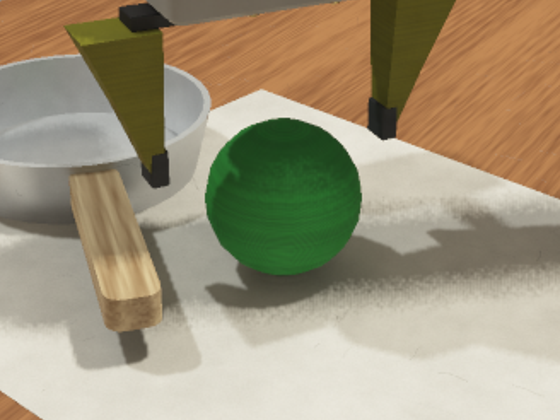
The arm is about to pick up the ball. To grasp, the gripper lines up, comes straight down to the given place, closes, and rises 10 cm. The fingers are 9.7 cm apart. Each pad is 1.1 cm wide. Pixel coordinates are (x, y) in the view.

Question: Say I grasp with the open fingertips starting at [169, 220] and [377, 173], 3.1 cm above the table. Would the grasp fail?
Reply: No.
